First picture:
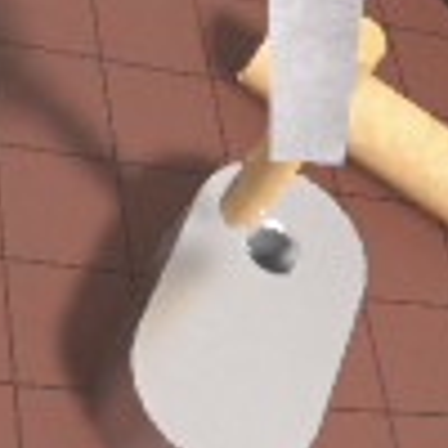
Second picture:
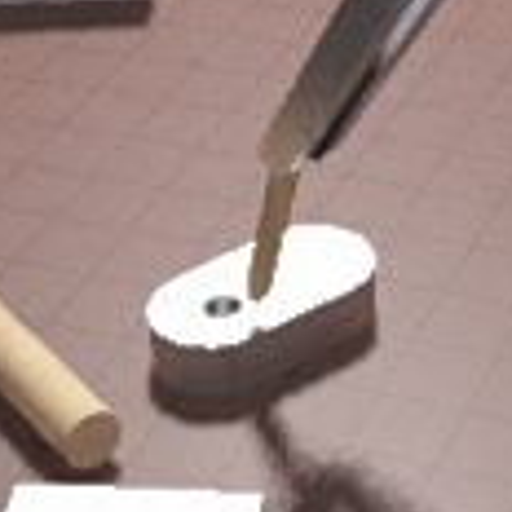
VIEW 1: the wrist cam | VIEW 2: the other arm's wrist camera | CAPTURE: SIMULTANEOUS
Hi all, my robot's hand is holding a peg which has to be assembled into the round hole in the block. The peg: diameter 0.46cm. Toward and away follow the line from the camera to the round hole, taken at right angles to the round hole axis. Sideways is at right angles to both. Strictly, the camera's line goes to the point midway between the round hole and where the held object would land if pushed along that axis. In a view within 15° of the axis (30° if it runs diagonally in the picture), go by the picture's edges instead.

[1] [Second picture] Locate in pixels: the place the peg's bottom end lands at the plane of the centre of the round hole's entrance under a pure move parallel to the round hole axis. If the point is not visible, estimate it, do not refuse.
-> (256, 316)
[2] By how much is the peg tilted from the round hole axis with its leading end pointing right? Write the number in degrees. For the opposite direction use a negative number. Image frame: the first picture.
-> 2
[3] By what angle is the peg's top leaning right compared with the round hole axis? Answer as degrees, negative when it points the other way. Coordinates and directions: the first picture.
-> -2
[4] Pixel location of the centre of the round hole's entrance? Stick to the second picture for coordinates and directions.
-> (222, 306)
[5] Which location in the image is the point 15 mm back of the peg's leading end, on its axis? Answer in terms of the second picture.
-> (274, 218)
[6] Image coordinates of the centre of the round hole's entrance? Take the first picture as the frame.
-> (273, 247)
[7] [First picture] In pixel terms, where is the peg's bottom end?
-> (232, 217)
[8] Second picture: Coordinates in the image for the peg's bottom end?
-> (255, 300)
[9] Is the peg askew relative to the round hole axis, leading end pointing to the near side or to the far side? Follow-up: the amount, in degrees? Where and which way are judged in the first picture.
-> 14° to the far side
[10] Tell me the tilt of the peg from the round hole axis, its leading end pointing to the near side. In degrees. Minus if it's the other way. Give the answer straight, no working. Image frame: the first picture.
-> -14
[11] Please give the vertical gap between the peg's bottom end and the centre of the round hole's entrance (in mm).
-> 3
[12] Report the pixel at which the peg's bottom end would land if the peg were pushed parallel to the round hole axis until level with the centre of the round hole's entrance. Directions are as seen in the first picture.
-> (219, 233)
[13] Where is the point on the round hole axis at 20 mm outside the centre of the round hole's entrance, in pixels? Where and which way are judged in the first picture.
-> (368, 141)
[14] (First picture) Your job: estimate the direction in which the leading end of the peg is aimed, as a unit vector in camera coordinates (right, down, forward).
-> [-0.19, 0.54, 0.82]
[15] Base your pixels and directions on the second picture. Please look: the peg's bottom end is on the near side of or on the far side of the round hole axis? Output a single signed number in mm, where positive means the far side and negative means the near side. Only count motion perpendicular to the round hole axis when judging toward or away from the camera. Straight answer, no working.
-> -4
